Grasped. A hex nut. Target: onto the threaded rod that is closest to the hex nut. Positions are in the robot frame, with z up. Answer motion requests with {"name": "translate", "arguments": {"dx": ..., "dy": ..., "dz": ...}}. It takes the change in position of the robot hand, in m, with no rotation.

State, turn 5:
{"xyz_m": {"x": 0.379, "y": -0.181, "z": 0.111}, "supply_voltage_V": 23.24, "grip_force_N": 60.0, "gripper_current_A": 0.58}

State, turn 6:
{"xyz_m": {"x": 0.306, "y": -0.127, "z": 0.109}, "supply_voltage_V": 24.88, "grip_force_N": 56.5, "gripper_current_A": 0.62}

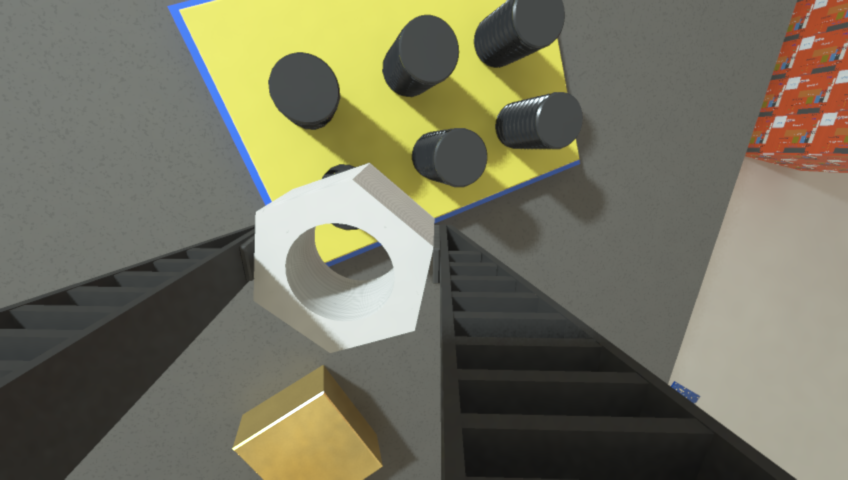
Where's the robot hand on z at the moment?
0.109 m
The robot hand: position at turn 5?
{"x": 0.379, "y": -0.181, "z": 0.111}
